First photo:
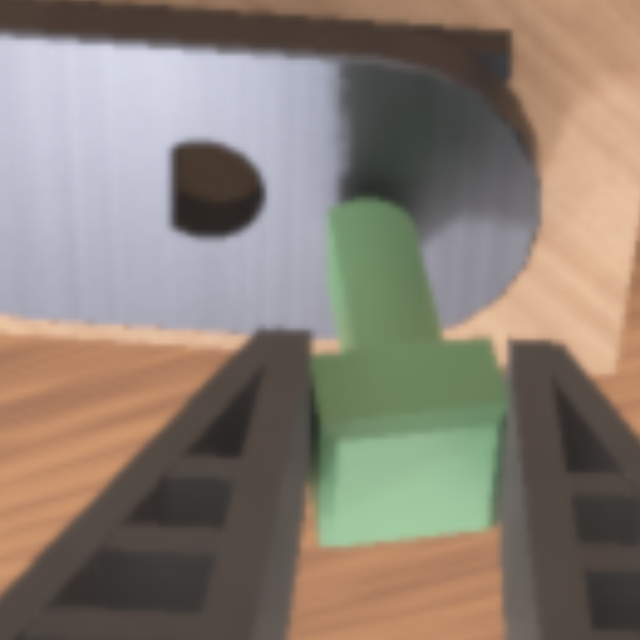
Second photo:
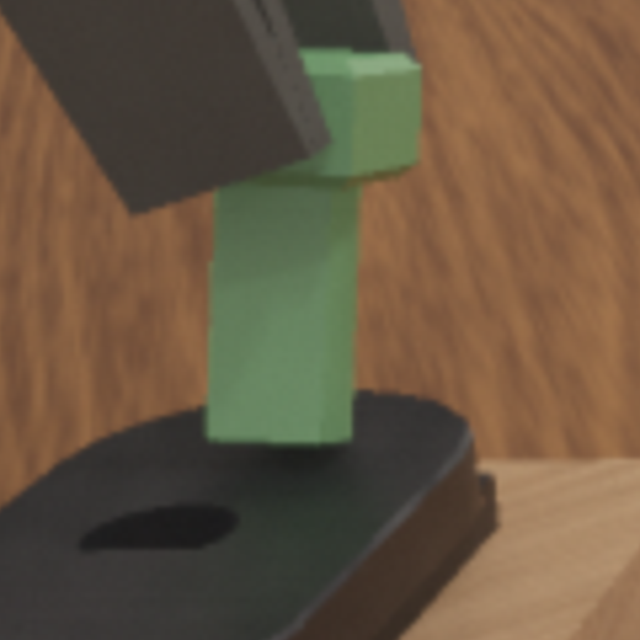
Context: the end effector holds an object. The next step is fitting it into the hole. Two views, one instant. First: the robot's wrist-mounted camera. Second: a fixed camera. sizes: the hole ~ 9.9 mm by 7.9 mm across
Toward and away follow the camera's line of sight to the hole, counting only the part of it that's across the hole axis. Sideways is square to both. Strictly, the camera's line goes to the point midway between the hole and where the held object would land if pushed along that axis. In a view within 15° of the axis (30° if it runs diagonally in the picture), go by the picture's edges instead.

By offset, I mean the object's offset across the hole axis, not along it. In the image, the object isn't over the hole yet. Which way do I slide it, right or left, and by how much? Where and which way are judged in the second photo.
Left, 8 mm

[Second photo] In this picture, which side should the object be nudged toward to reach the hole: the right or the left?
It should be nudged toward the left.

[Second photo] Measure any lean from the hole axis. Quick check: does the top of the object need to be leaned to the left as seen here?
Yes.

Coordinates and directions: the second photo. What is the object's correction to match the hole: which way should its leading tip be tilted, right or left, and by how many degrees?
Right, 9 degrees

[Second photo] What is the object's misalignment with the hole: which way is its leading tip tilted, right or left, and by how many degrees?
Left, 9 degrees

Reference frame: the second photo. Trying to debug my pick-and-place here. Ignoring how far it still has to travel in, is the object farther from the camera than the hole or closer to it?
Farther

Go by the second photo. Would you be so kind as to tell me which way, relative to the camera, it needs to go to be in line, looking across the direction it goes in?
Toward the camera

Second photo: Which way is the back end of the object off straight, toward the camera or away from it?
Away from the camera, by 9°.
